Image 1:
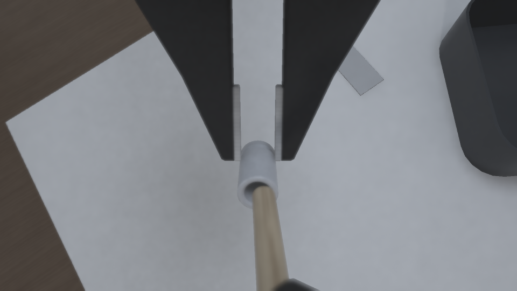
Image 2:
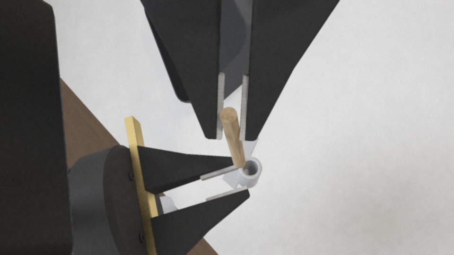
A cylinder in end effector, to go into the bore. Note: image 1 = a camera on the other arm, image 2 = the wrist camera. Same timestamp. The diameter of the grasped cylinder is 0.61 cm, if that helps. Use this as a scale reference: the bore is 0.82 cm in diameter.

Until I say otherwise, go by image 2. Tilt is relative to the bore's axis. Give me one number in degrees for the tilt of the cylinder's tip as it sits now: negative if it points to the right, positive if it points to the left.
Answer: -7°
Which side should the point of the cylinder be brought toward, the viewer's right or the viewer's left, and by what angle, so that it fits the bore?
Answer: The viewer's left, 7°
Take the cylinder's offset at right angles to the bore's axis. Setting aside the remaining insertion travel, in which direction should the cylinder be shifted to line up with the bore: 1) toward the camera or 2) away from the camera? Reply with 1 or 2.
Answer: 2
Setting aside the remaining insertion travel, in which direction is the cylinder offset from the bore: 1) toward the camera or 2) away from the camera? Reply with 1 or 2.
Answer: 1
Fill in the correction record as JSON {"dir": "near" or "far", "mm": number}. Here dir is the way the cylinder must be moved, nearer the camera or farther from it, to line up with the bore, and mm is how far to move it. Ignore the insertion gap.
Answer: {"dir": "far", "mm": 1}
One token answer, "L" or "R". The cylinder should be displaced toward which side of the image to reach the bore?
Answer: R
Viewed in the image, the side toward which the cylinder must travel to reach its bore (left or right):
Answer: Right
